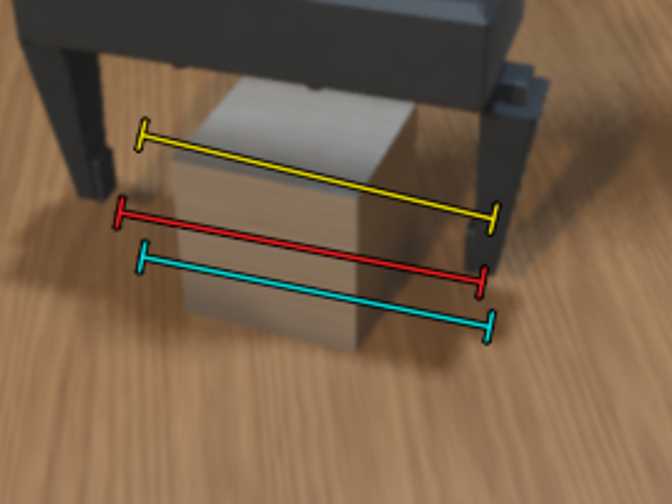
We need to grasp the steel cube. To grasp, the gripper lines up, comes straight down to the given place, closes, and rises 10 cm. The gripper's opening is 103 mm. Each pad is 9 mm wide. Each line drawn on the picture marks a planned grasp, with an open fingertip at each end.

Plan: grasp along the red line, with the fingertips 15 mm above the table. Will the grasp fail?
No
